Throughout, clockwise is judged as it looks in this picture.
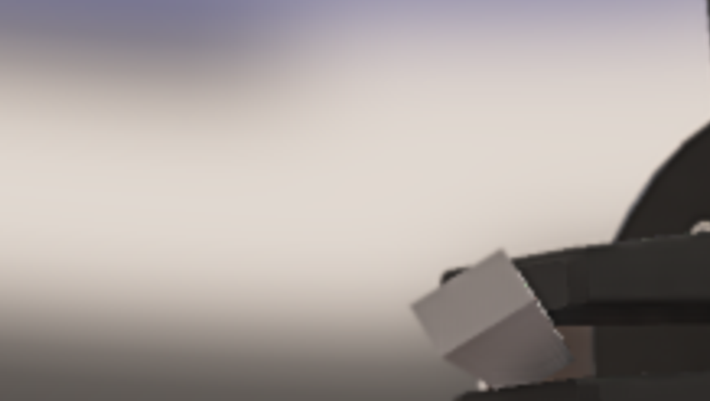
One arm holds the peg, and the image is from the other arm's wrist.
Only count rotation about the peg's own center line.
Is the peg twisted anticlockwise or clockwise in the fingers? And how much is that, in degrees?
Anticlockwise, 25 deg

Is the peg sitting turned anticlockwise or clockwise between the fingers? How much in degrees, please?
Anticlockwise, 25 deg
